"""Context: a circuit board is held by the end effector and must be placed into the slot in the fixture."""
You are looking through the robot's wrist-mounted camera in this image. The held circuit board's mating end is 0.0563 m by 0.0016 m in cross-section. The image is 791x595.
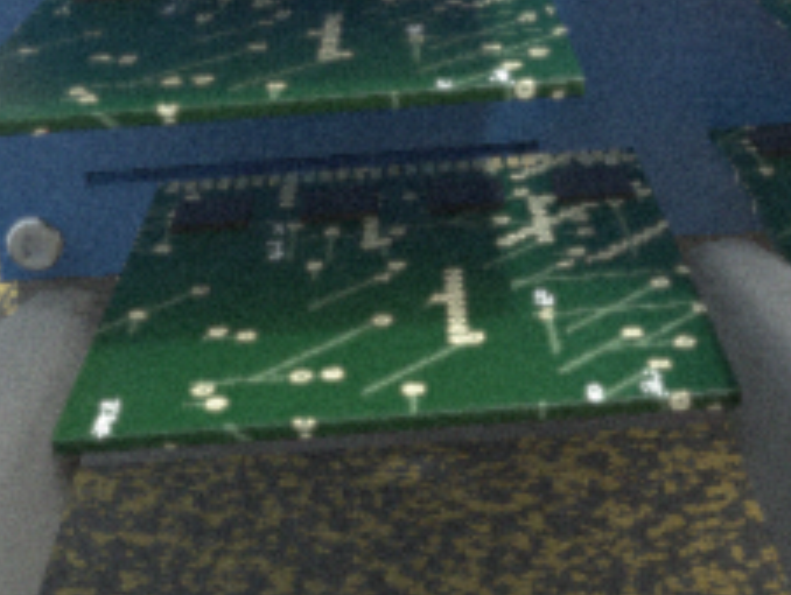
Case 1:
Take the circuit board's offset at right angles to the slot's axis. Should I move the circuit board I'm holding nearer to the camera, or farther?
I should move it farther.
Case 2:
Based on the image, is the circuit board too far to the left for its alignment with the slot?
No
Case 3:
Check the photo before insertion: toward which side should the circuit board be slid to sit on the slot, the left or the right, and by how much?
The left, 10.0 mm
